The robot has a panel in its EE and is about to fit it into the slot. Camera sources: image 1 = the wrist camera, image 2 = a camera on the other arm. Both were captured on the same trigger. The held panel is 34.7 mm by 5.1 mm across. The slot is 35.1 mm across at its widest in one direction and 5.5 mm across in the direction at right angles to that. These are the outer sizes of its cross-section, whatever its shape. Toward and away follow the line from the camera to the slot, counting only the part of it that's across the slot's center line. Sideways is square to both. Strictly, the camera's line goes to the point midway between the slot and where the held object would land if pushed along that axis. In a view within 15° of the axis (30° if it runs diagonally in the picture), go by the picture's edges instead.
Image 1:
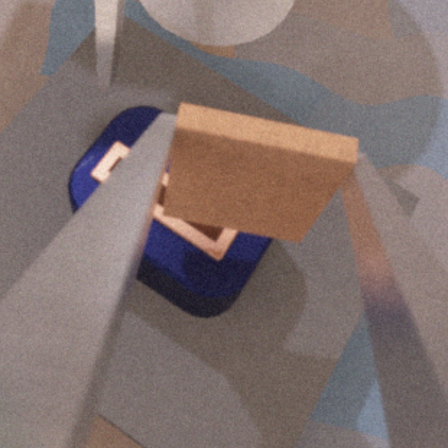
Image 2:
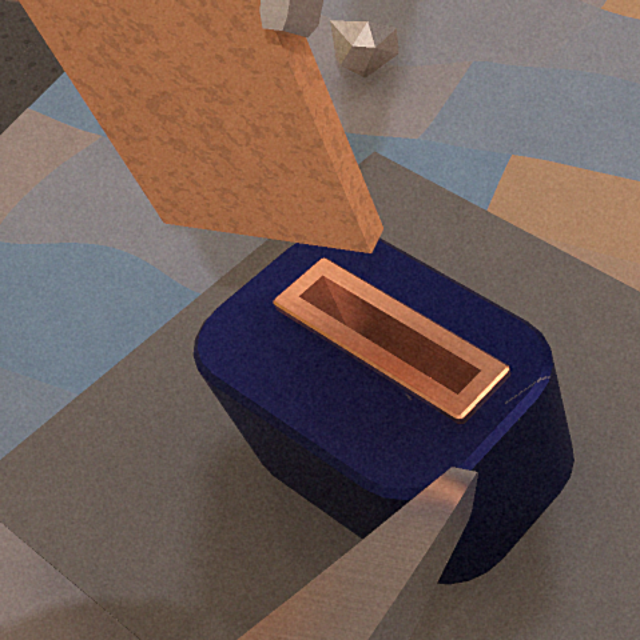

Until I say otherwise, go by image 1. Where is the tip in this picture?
(232, 219)

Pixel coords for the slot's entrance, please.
(166, 198)

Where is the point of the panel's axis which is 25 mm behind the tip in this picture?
(247, 184)

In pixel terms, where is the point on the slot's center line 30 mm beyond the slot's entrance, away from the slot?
(171, 157)

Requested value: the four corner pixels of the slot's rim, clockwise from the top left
(119, 155), (226, 225), (215, 242), (107, 171)

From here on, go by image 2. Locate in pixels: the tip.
(273, 226)

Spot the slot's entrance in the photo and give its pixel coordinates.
(387, 332)

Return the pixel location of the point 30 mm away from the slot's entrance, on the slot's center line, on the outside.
(330, 197)

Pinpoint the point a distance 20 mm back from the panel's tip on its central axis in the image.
(221, 129)

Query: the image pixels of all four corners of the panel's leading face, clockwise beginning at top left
(179, 200), (384, 229), (371, 254), (164, 224)

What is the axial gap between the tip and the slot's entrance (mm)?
13.8

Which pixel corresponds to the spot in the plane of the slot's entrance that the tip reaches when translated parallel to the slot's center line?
(302, 284)

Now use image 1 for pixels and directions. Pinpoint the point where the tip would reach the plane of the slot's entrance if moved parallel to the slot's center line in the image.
(226, 235)

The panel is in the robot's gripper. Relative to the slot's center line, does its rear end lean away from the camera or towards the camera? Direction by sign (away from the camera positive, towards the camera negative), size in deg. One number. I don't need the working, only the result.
+1

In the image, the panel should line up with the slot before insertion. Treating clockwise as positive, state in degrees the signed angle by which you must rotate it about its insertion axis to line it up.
+23°

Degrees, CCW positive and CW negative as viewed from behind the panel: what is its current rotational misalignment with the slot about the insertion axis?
23°

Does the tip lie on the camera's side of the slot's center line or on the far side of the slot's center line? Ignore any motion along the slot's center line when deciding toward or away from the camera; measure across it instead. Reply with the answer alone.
Camera's side

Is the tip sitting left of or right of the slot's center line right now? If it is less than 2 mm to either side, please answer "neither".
Right

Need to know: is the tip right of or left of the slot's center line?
Right

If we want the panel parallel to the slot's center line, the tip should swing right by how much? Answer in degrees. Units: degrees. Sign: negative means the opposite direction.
0

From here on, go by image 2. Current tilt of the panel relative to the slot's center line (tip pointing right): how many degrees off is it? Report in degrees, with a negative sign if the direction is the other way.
+1
